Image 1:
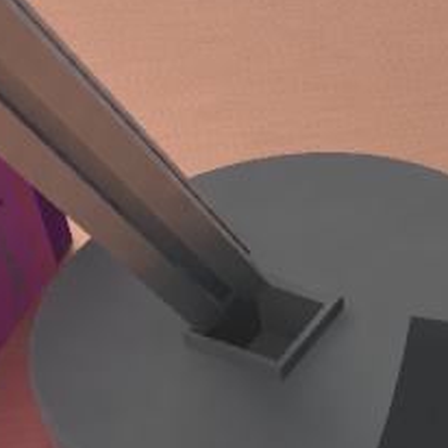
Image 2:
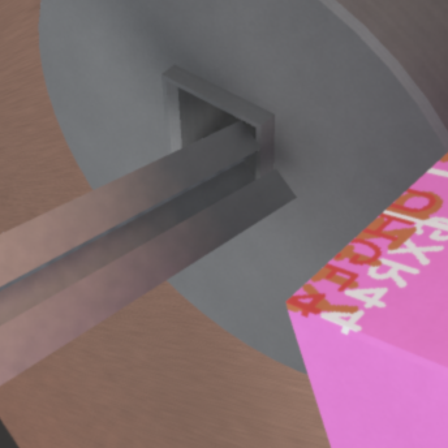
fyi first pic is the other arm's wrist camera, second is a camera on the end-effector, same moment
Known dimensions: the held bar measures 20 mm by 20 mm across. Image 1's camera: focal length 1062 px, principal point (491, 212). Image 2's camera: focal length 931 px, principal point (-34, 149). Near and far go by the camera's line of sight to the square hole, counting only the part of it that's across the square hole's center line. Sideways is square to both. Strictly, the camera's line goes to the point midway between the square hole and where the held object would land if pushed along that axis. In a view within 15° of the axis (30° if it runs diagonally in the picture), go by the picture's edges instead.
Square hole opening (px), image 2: (210, 144)
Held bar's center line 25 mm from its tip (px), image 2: (173, 215)
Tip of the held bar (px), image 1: (221, 283)
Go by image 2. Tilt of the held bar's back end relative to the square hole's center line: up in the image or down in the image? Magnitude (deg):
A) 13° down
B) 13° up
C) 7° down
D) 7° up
D
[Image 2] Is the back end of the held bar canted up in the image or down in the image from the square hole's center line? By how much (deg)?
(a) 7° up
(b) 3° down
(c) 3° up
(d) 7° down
a
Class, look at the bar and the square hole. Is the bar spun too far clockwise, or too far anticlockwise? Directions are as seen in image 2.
clockwise
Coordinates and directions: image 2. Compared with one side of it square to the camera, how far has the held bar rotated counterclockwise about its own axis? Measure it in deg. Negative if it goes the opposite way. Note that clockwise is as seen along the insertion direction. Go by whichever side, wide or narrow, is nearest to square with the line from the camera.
5
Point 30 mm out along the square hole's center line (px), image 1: (247, 217)
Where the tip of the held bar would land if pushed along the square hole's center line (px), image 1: (224, 299)
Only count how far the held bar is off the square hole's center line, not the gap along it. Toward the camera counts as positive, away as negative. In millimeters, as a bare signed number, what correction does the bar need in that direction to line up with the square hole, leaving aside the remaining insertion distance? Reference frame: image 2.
-6
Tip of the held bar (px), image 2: (236, 180)
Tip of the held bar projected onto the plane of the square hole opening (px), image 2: (252, 167)
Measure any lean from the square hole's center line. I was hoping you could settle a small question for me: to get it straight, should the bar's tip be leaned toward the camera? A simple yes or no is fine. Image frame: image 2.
Yes
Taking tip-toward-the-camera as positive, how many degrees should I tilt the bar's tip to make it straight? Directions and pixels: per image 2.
24 degrees
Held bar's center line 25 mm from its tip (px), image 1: (168, 231)
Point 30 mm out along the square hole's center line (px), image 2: (118, 217)
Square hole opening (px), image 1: (263, 313)
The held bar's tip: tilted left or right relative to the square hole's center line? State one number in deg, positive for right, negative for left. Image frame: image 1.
21
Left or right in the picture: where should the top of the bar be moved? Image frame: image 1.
Right
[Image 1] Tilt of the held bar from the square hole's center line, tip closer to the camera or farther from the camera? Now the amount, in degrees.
13° farther
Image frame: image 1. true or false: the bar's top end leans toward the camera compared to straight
true
